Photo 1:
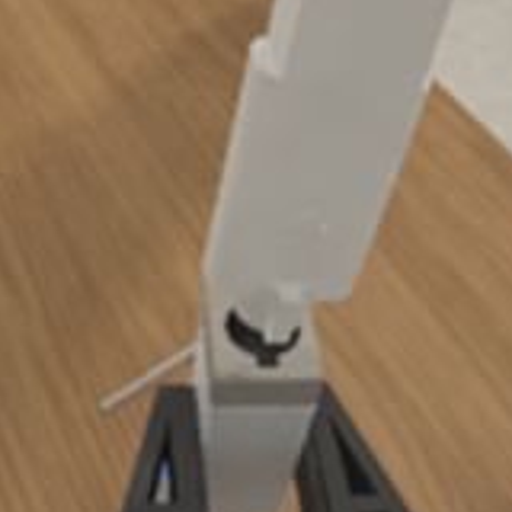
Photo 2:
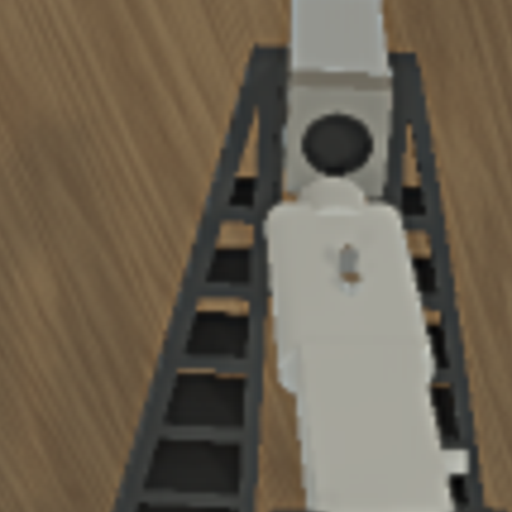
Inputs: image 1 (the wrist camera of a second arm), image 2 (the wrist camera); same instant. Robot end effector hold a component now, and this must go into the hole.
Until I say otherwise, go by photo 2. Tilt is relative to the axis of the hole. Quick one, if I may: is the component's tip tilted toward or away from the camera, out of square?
Toward

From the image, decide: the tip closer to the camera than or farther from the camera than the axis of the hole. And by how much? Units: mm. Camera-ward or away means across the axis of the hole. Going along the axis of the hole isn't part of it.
Farther, 4.3 mm

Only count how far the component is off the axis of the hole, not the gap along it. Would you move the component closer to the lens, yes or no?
Yes

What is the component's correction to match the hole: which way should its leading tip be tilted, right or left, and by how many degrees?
Right, 4.2 degrees

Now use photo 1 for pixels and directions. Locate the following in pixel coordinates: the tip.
[269, 302]

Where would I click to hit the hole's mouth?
[262, 327]

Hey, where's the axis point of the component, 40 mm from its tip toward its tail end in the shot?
[349, 42]

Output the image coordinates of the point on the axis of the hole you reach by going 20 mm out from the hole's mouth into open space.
[282, 222]

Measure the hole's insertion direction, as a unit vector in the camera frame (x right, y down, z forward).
[0.00, 0.73, 0.69]

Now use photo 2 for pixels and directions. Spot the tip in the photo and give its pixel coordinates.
[330, 205]

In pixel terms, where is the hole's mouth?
[337, 145]

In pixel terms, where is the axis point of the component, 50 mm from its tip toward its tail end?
[367, 439]

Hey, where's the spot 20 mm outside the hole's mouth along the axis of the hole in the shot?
[340, 215]

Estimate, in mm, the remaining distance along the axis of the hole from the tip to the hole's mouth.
10.1 mm

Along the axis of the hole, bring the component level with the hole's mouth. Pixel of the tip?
[329, 170]

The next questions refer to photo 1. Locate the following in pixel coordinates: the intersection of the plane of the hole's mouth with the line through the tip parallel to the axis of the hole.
[259, 352]
